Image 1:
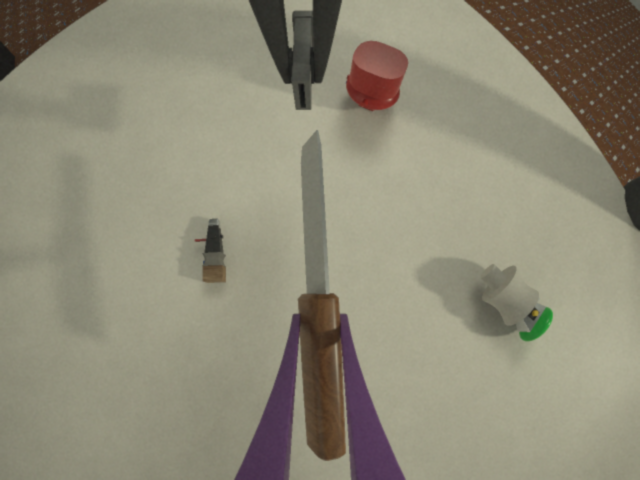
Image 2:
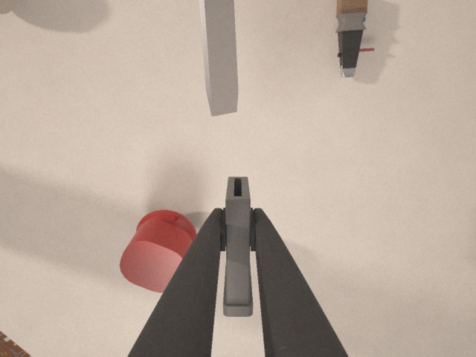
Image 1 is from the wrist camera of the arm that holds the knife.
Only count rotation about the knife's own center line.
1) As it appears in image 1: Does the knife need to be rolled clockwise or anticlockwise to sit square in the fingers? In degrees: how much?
21 deg anticlockwise
